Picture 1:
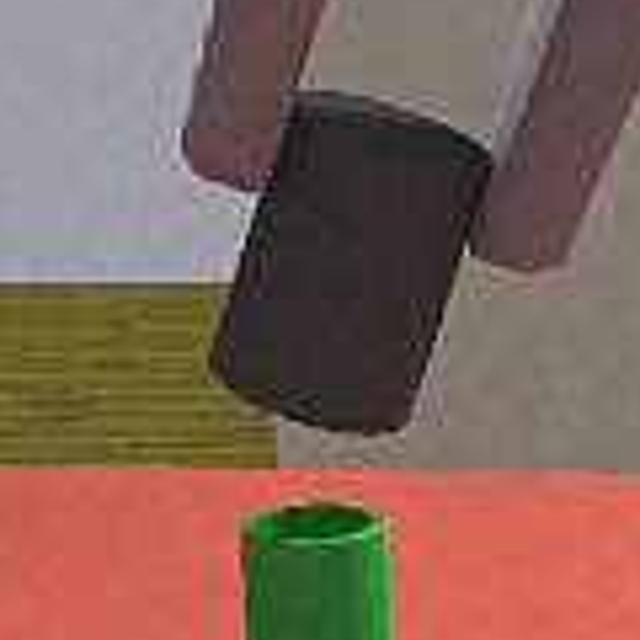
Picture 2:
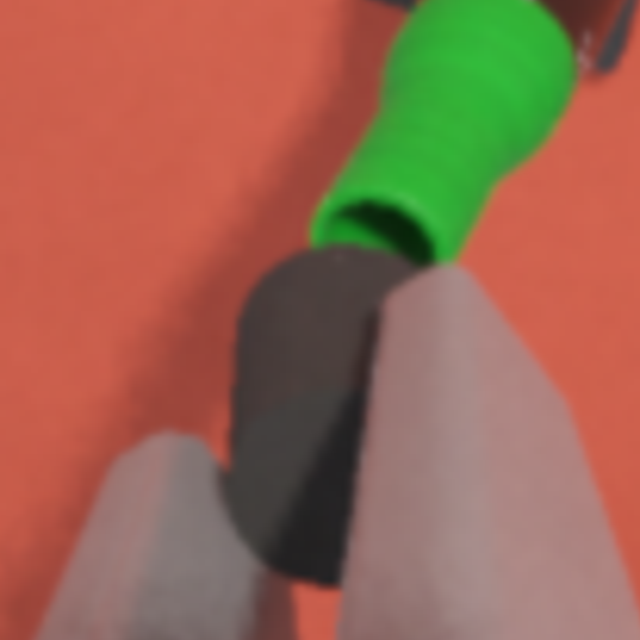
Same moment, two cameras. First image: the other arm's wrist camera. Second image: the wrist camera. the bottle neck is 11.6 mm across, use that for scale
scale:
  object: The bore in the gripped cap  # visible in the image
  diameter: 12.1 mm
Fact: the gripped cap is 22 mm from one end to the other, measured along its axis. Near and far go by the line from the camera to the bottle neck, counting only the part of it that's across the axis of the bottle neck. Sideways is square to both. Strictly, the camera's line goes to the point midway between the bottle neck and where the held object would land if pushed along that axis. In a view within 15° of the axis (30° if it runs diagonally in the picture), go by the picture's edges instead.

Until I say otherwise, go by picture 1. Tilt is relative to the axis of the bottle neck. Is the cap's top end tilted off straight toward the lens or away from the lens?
Toward the lens, 5 degrees.
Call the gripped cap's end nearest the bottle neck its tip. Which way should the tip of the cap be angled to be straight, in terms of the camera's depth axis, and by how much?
Toward the camera, 5°
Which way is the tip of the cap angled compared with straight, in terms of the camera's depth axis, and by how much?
Away from the camera, 5°
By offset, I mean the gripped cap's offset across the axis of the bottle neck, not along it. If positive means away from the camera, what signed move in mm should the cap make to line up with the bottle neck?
+1 mm
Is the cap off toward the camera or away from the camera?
toward the camera
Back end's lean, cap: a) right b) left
a
